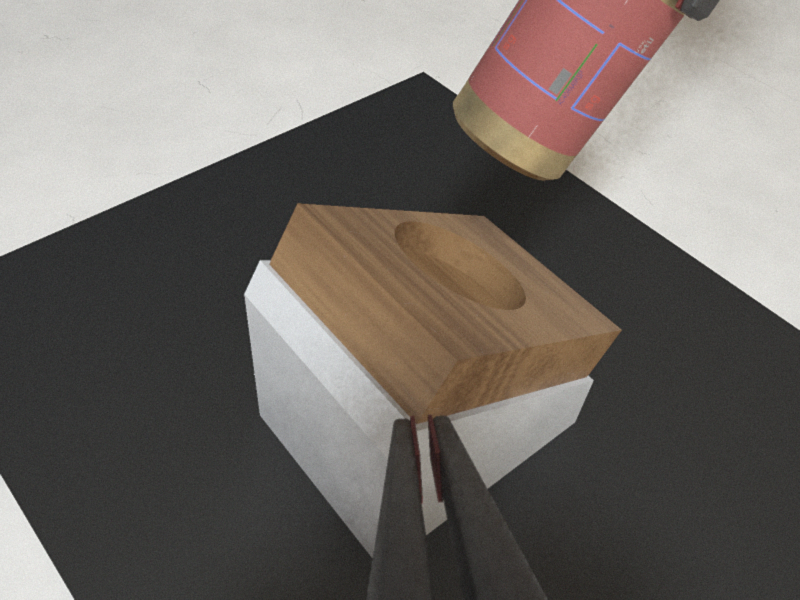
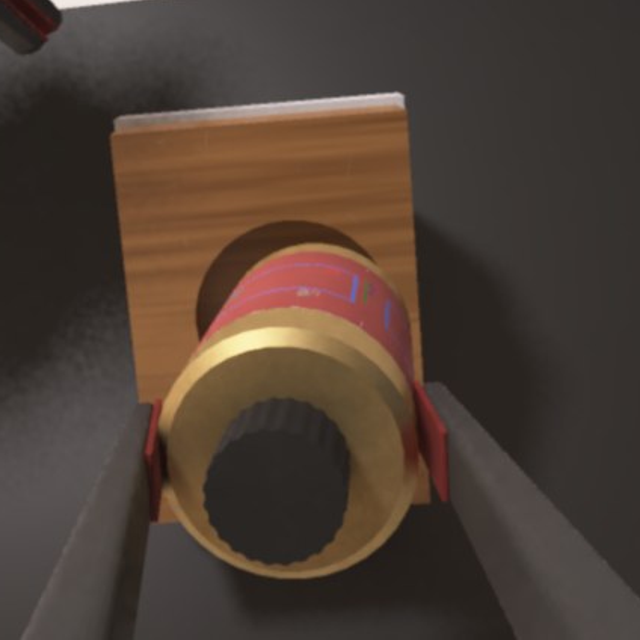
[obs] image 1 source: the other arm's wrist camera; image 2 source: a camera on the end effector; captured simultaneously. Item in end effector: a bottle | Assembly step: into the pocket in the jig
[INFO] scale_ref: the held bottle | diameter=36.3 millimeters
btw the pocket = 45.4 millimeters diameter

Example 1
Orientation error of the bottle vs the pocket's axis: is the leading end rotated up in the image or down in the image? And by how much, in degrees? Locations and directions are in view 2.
0 degrees
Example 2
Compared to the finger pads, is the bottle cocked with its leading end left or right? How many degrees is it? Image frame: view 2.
9 degrees right
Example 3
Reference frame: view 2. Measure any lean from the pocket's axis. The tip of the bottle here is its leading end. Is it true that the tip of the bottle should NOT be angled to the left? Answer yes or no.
no
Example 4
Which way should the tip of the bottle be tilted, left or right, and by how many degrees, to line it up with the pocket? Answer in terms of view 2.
Left, 6 degrees
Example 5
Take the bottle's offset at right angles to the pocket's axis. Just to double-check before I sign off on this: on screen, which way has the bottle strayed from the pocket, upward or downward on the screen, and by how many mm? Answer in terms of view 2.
Upward, 7 mm
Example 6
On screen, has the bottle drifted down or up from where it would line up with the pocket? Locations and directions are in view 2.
Up
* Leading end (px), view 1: [503, 143]
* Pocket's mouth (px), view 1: [461, 263]
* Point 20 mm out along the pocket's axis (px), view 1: [494, 208]
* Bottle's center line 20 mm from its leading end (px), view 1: [546, 83]
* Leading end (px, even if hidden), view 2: [317, 333]
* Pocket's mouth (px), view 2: [293, 316]
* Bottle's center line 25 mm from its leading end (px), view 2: [307, 371]
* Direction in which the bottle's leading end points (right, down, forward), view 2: [0.12, -0.17, 0.98]
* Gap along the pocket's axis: 38 mm
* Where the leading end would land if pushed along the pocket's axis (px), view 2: [310, 287]
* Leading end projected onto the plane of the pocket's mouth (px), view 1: [438, 255]
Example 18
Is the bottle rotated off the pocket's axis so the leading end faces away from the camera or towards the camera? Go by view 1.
Away
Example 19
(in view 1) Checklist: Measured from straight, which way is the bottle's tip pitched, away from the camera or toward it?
The tip is pitched 4° away from the camera.
